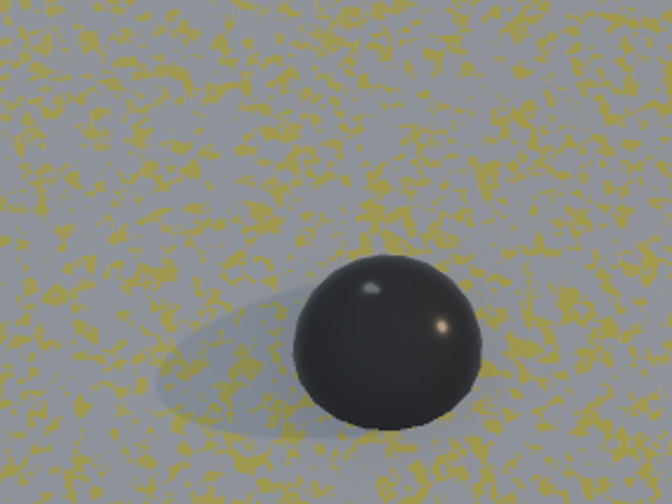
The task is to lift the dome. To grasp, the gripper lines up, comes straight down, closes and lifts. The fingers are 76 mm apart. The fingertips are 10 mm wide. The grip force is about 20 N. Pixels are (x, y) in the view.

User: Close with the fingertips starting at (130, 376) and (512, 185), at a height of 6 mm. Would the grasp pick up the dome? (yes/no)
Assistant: no
